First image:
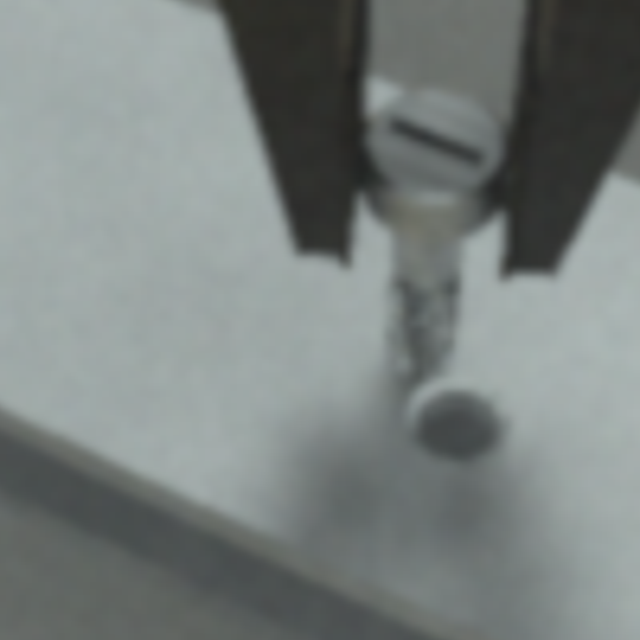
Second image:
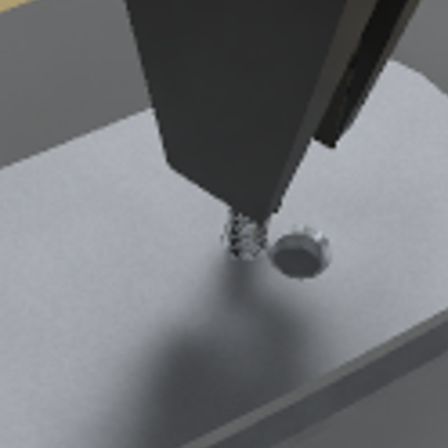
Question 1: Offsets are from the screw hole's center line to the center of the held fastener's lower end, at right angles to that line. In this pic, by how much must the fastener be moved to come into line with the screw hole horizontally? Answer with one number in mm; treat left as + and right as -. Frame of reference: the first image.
-4 mm
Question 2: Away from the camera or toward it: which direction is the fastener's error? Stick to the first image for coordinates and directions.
Away from the camera.
